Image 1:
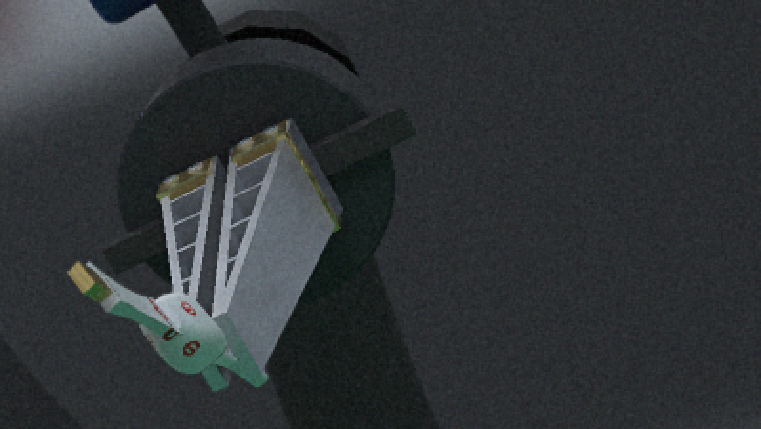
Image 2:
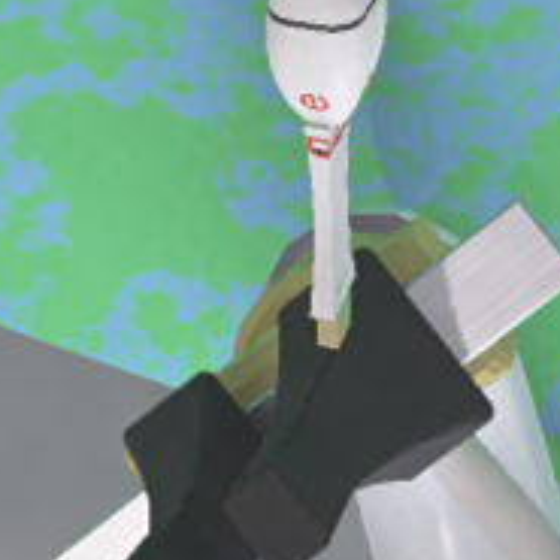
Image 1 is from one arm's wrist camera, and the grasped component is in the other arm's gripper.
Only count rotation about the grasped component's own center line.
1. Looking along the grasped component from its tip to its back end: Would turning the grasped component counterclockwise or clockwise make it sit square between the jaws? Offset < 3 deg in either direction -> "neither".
clockwise
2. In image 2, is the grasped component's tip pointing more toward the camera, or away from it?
away
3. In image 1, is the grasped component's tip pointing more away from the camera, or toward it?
toward
